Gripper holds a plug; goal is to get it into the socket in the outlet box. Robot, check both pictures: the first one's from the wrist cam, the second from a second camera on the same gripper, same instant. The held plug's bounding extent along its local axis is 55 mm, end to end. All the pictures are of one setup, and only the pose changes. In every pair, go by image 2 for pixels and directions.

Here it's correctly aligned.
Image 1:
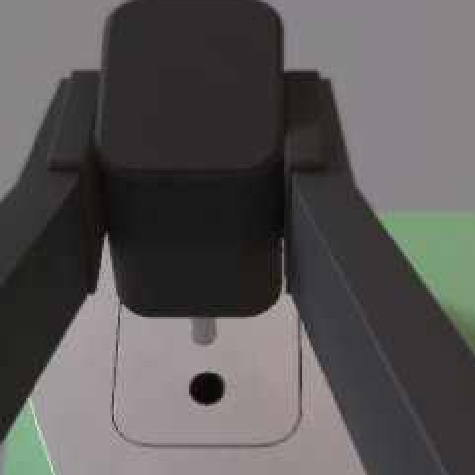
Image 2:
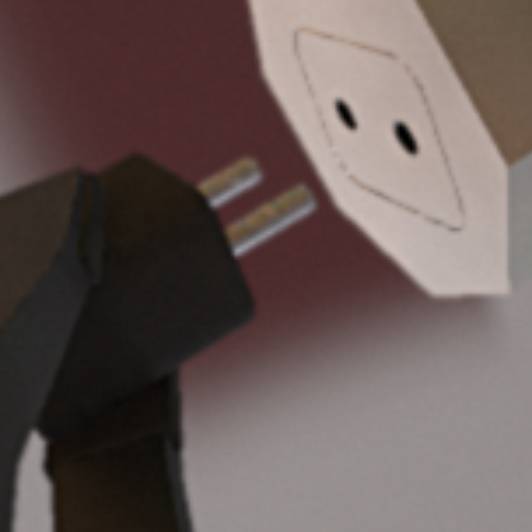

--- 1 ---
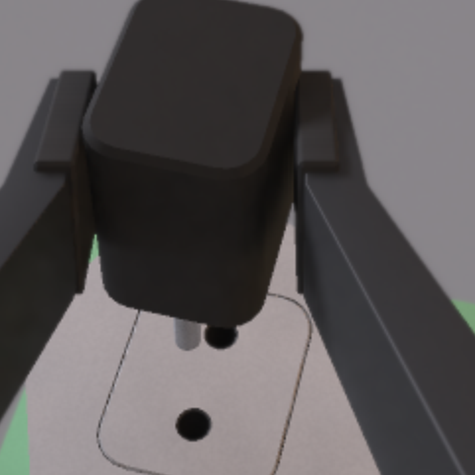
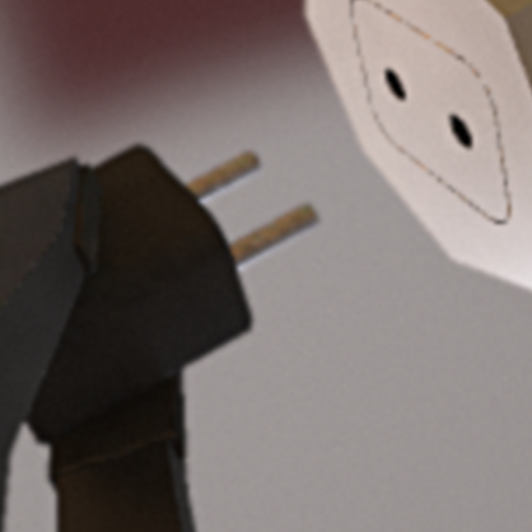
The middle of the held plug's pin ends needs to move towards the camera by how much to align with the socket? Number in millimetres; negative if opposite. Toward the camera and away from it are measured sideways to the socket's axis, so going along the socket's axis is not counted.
0.5
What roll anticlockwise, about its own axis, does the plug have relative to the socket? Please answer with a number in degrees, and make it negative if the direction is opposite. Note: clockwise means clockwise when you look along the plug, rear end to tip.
0
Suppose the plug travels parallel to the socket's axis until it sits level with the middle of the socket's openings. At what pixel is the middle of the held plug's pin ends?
[425, 107]
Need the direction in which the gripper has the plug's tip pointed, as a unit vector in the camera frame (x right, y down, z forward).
[0.87, -0.47, 0.17]

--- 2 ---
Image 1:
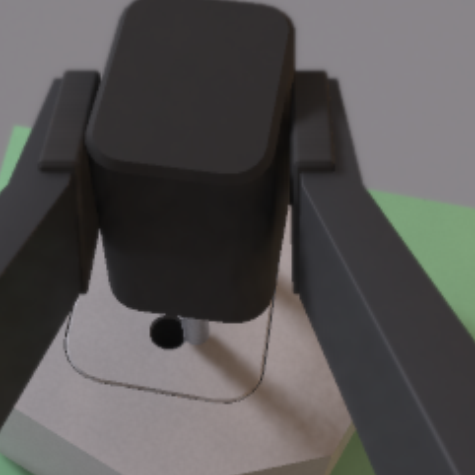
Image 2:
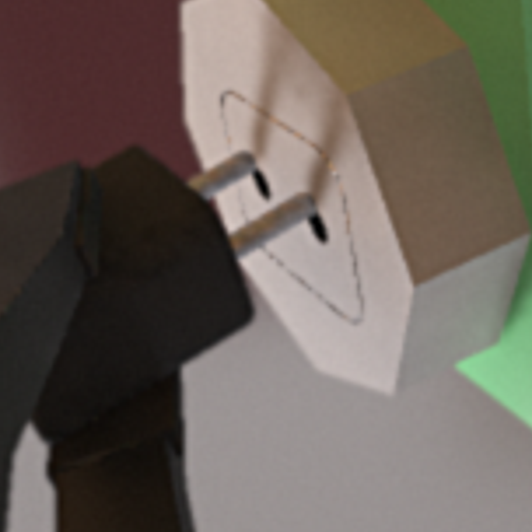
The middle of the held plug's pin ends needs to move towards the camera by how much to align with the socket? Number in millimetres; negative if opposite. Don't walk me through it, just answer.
-2.4
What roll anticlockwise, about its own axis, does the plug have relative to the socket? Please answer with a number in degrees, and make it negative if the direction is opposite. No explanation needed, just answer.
-2
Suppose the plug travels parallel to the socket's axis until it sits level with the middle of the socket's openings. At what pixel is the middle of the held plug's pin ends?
[282, 178]
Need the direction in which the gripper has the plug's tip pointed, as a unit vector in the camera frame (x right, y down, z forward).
[0.85, -0.50, 0.20]

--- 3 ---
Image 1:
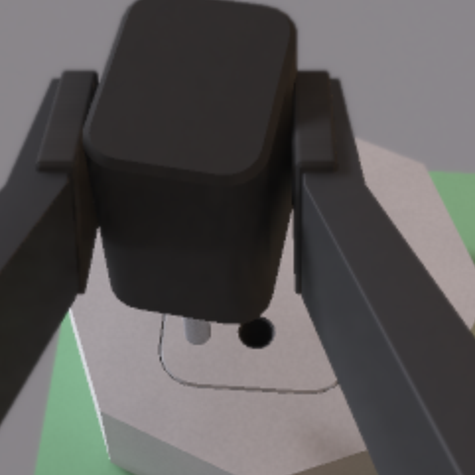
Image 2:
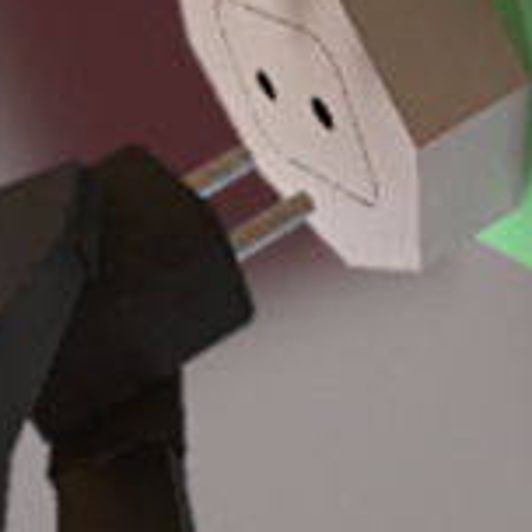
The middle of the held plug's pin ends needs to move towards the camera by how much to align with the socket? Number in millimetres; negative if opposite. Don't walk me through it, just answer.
-1.8
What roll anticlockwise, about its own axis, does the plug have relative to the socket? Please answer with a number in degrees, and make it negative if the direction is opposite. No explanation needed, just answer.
-7
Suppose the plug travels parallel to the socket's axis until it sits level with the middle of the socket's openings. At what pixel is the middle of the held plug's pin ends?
[326, 148]
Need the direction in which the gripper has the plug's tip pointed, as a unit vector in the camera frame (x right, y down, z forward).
[0.84, -0.51, 0.19]
